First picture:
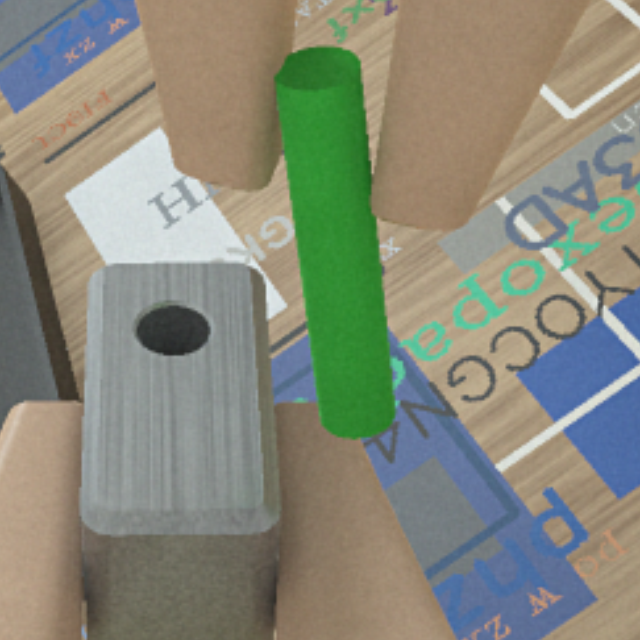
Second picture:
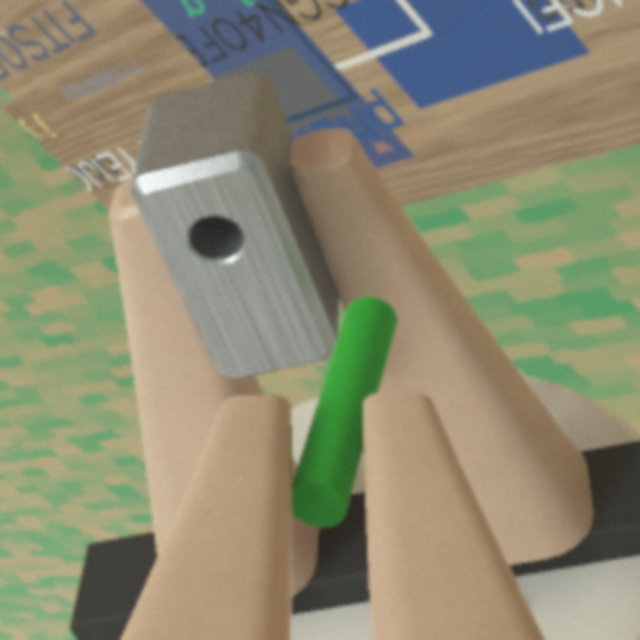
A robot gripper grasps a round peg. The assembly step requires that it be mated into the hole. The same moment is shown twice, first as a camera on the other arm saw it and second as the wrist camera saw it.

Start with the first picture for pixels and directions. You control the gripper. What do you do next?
Tilt the round peg's tail end 9 degrees to the right and 5 degrees nearer to the camera, pivoting on its leading end. Shift the round peg 15 mm to the left and 12 mm further from the camera. Then guide it straight in.

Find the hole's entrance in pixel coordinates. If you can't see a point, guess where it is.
[173, 327]

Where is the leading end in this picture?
[357, 413]

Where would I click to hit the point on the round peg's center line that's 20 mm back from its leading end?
[332, 198]

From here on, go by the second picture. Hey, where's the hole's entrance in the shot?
[216, 240]

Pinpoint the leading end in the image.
[371, 317]

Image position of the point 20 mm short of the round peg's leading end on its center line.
[337, 434]

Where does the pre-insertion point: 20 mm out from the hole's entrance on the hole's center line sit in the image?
[199, 359]

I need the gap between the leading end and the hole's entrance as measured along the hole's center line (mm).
3

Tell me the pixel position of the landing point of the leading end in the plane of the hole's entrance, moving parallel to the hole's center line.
[371, 300]

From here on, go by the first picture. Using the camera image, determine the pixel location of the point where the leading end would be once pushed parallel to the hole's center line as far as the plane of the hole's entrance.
[355, 440]

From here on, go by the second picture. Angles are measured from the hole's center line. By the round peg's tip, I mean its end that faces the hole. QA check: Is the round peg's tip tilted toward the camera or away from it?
The tip is tilted 2° away from the camera.

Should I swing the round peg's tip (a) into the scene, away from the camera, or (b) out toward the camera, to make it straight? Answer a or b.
b
